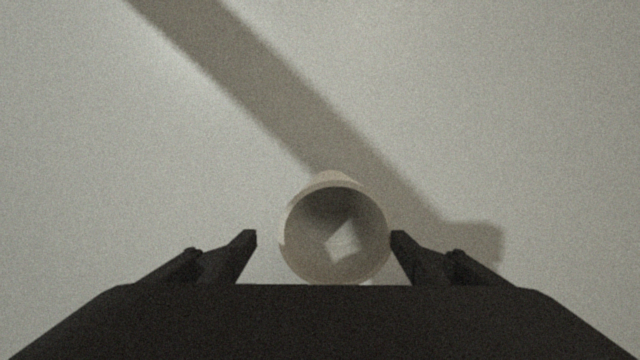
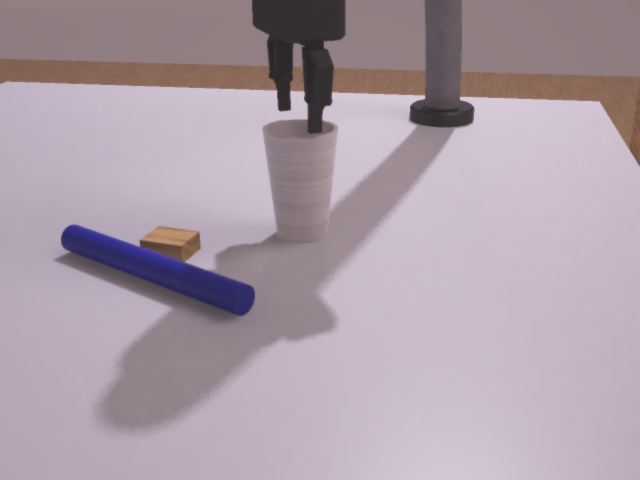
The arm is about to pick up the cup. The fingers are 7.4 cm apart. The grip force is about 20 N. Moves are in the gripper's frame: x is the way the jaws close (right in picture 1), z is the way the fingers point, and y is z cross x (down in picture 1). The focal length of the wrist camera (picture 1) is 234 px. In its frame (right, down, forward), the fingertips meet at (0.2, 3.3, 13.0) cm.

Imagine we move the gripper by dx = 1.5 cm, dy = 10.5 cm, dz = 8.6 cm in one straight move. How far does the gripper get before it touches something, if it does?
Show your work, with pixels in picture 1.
Path of the gripper's tip: (323, 238) to (338, 299)
Height above the table: 10.6 cm to 2.0 cm
After 0.9 cm, a finger hits the cup at (389, 237).
Answer: About 0.9 cm
